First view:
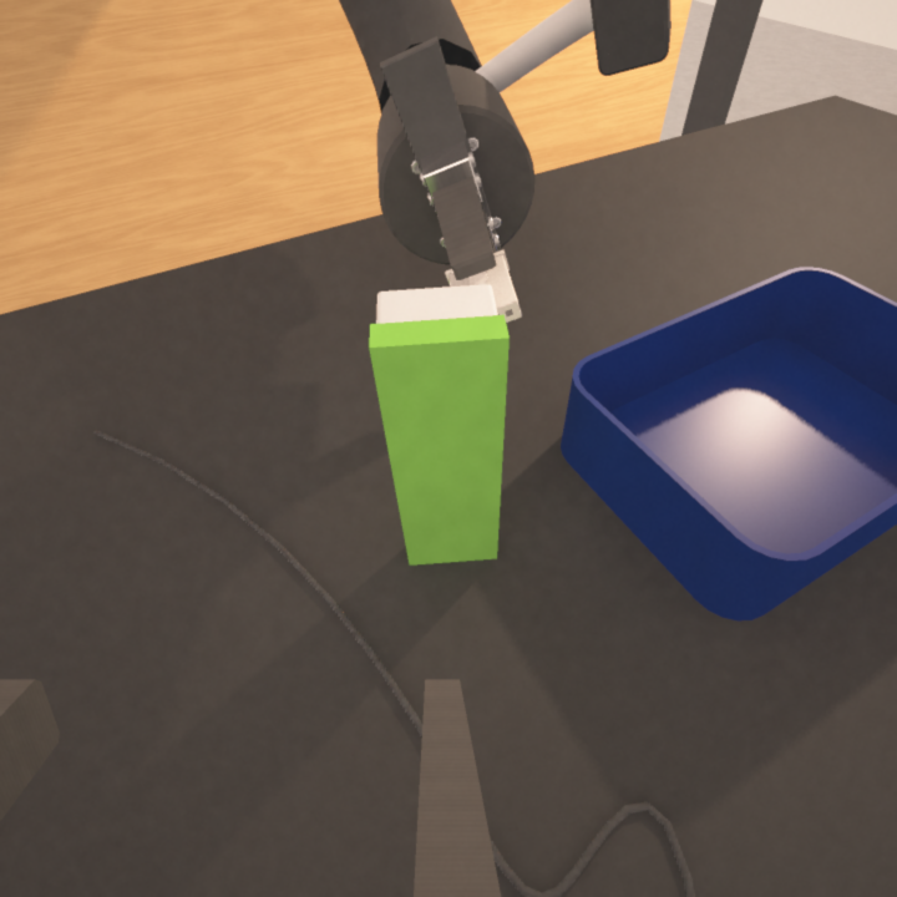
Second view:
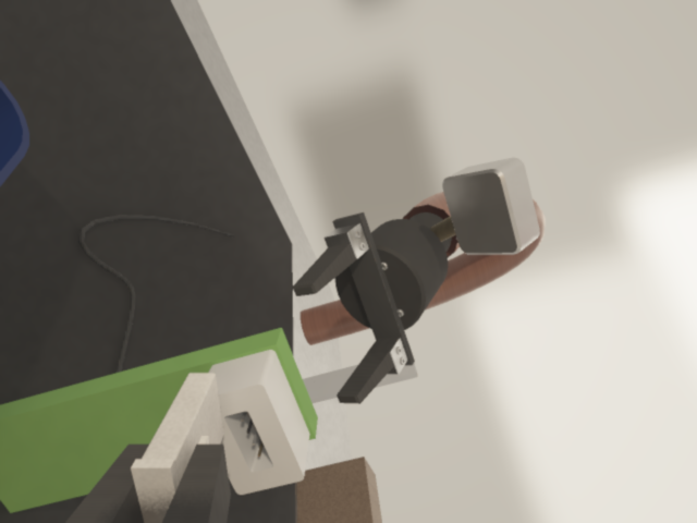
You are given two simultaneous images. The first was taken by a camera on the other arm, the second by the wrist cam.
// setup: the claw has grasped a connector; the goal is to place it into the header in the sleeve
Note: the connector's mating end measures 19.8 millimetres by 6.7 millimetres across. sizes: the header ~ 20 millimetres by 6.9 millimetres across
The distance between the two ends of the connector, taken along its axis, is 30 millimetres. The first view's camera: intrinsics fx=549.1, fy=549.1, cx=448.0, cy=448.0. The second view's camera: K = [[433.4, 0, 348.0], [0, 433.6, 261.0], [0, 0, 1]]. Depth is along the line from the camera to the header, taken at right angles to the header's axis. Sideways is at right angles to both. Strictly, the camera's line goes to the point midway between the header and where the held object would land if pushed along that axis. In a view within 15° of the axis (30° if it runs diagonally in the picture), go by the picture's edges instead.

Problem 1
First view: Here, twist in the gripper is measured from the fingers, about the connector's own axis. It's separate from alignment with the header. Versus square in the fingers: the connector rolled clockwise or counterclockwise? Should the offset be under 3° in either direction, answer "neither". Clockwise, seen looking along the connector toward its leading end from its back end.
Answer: neither

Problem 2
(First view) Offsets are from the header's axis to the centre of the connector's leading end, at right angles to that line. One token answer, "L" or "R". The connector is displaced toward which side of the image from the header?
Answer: R

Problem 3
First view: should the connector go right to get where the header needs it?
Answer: no

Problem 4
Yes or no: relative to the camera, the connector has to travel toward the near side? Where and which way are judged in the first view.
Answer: Yes

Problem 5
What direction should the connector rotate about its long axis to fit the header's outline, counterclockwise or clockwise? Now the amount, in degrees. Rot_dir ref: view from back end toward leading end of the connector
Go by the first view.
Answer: counterclockwise, 17°

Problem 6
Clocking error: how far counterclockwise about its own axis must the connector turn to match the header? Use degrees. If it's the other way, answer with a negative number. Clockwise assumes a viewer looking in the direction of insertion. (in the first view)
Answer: 17

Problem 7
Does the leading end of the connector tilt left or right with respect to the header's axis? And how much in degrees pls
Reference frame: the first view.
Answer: right, 2°

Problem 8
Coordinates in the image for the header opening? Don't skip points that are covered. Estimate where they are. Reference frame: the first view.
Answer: [436, 317]

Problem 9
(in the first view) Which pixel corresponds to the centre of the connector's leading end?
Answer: [489, 319]

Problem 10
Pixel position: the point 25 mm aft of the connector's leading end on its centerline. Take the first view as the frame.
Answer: [478, 276]

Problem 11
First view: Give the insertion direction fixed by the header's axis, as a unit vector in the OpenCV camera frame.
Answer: [0.06, 0.75, -0.66]

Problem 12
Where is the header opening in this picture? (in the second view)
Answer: [249, 442]

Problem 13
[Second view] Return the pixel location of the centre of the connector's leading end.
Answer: [207, 404]

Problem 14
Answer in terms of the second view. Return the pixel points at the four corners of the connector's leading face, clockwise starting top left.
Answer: [188, 372], [215, 372], [224, 435], [198, 435]

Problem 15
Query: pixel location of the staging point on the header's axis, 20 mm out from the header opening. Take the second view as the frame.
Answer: [229, 506]

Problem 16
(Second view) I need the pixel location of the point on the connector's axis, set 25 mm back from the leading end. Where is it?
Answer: [169, 488]

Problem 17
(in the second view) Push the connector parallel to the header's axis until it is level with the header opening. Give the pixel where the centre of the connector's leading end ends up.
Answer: [210, 397]

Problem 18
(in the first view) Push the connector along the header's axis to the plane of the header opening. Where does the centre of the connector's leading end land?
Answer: [490, 325]

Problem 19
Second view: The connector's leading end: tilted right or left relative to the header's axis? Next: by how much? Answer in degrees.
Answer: left, 1°

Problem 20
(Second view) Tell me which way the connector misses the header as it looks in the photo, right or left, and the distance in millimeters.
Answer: Left, 14.0 millimeters

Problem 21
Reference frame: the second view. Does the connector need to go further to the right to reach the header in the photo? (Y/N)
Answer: Y
